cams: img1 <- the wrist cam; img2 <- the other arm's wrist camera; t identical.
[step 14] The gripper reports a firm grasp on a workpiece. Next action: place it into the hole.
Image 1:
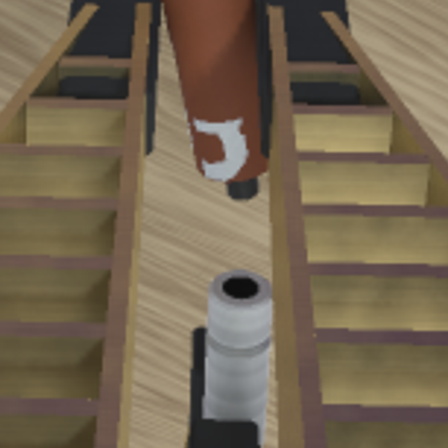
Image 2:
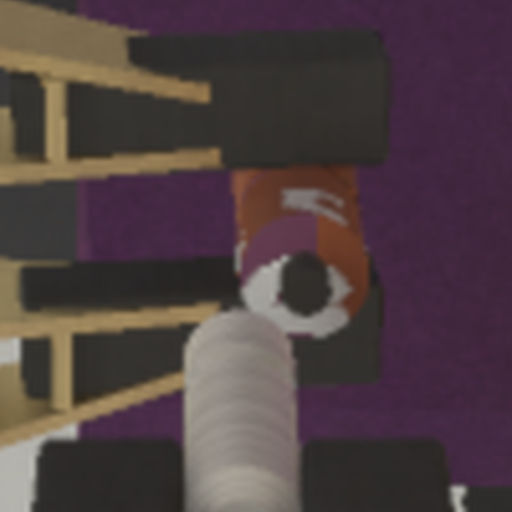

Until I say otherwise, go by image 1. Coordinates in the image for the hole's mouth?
(240, 287)

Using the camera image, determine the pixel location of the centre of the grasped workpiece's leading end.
(243, 192)

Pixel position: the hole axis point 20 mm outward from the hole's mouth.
(247, 143)

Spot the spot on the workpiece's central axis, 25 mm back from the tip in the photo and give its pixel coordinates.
(209, 7)

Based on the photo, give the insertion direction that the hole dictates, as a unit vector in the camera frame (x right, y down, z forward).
[-0.03, 0.92, 0.39]

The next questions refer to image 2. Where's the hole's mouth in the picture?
(238, 355)

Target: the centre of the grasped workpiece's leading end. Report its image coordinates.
(306, 292)

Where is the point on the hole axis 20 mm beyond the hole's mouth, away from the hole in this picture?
(236, 236)

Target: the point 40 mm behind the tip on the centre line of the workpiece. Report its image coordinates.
(293, 173)

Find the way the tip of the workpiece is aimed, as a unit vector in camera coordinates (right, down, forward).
[-0.01, 0.29, -0.96]

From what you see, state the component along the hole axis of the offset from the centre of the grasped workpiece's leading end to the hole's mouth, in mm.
10 mm

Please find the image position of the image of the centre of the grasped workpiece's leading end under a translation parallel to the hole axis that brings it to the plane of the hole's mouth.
(310, 355)

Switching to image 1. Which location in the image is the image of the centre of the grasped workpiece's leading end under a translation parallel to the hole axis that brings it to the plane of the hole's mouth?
(240, 261)

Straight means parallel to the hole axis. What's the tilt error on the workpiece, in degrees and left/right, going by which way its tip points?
11° right

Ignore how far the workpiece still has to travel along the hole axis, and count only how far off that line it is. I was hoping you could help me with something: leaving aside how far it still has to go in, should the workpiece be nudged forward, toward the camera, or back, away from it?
forward

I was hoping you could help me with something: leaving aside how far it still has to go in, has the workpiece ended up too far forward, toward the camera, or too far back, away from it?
back

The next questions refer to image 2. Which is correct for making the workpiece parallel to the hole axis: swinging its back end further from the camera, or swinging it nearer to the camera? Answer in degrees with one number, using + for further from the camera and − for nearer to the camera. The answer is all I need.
-11

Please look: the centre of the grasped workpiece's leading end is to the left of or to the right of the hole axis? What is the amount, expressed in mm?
right, 5 mm

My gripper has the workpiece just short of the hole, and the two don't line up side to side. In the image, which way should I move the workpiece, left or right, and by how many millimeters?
Left, 5 mm
